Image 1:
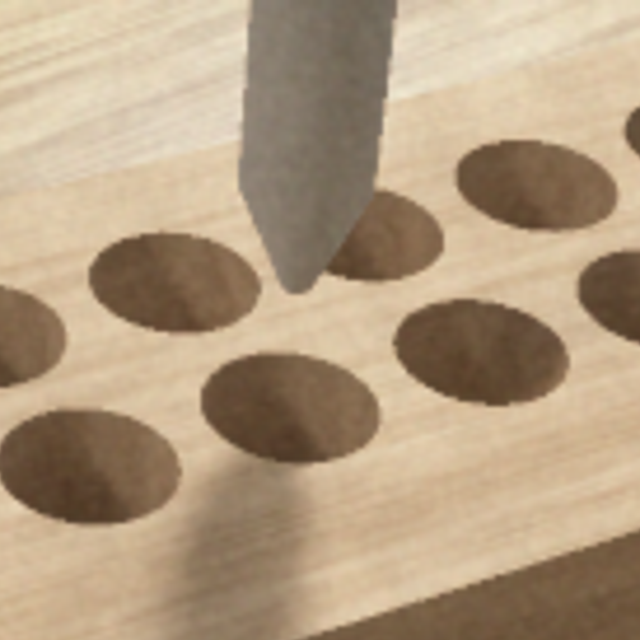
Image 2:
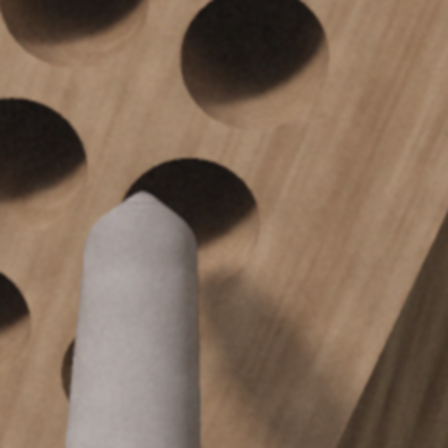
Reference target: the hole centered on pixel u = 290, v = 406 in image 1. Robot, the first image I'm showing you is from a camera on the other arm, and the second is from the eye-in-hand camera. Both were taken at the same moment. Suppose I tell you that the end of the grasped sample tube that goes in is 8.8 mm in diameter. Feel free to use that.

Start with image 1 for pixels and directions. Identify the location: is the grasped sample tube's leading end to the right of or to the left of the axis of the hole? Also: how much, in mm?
0.9 mm left
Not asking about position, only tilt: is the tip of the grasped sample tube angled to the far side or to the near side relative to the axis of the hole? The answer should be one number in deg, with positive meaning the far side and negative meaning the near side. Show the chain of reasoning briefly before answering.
If it were straight, the grasped sample tube would be seen about 57° from end-on
It's seen about 52° from end-on
Its tail end leans 57 - 52 = 5° to the near side, so its tip points to the far side
Answer: +5
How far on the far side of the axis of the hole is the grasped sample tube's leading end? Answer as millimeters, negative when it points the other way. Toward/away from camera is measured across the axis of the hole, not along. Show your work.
Image 1: tip at (297, 284), hole at (290, 406)
Image 2: tip at (142, 204), hole at (188, 224)
Let g be the gap along the axis, d the offset away from image 1's camera, and s the offset to the right in image 1
s ≈ -0.9 mm
In image 1 it looks 7.8 mm out along the axis: 0.81 g + 0.58 d = 7.8
In image 2 it looks -1.7 mm out along the axis: 0.39 g - 0.78 d - 0.48 s = -1.7
Solving: g = 5.6 mm, d = 5.6 mm
Answer: +5.6
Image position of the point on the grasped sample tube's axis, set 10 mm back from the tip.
(309, 154)
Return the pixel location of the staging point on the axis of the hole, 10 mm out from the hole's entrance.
(312, 276)
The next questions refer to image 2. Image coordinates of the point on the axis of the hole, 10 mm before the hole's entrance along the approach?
(189, 273)
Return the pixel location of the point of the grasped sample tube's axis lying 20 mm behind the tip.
(137, 339)
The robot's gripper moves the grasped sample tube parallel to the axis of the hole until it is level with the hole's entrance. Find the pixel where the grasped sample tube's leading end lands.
(144, 178)
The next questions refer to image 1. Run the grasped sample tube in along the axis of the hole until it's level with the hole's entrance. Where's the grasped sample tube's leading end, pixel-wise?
(284, 356)
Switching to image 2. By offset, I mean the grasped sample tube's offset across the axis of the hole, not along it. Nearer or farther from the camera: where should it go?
farther
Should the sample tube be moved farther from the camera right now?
Yes
